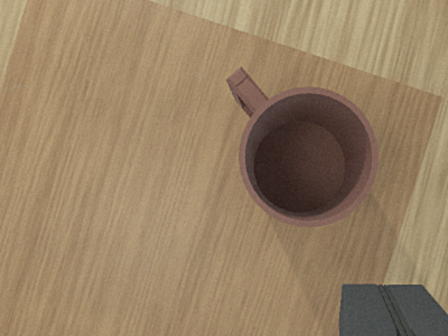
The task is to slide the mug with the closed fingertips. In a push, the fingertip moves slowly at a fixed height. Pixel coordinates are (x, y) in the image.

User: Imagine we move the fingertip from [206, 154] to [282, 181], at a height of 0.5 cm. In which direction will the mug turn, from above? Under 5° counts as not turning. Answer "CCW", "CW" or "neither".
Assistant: CCW
